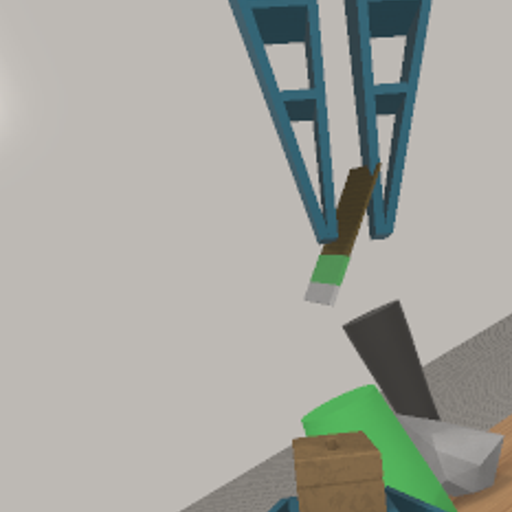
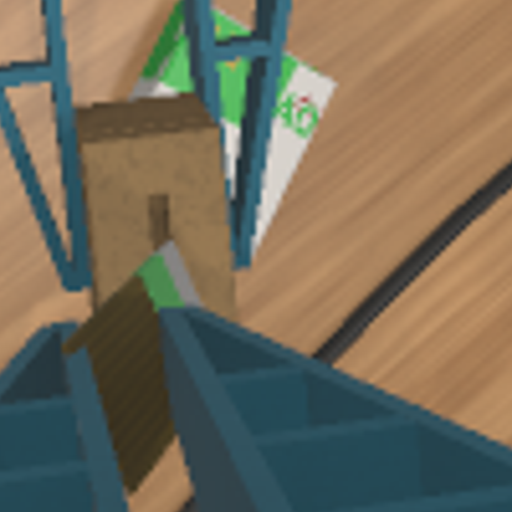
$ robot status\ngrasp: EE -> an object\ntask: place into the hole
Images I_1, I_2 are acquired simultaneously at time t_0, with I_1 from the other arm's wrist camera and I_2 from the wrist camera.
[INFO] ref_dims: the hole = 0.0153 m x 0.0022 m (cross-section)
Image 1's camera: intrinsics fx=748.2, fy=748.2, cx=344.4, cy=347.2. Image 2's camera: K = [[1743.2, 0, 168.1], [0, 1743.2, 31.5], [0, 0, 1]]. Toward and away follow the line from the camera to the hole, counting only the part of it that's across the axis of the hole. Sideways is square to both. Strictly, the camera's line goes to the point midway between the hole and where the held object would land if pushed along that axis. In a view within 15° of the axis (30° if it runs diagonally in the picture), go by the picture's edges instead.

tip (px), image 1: [318, 302]
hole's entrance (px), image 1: [332, 443]
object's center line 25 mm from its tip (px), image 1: [358, 185]
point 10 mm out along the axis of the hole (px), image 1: [327, 396]
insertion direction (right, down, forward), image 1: [0.10, 0.99, 0.03]
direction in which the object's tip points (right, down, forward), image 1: [-0.33, 0.94, -0.01]
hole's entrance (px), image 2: [163, 258]
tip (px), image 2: [196, 305]
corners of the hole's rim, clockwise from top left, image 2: [147, 196], [166, 194], [179, 319], [160, 321]
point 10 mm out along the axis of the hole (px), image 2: [173, 282]
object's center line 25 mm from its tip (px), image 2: [113, 401]
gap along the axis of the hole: 29.2 mm
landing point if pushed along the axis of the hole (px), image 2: [163, 230]
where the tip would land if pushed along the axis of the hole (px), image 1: [332, 446]

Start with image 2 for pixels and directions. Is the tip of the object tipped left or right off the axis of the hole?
right

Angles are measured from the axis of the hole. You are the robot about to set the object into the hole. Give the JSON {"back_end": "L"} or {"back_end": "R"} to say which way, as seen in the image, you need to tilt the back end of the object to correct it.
{"back_end": "R"}

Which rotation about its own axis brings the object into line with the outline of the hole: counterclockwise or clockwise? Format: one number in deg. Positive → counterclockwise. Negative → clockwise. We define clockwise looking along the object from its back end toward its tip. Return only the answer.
-19

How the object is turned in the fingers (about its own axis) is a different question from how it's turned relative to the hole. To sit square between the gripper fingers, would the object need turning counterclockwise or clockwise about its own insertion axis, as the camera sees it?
Clockwise

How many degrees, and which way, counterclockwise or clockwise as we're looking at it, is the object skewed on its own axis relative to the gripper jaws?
19 degrees counterclockwise

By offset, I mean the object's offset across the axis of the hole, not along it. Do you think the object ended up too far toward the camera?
Yes

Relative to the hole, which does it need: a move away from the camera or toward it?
away

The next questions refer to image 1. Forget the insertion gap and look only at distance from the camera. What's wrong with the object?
Too close to the camera.

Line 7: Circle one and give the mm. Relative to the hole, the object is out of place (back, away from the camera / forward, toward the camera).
Forward, toward the camera, 3.4 mm
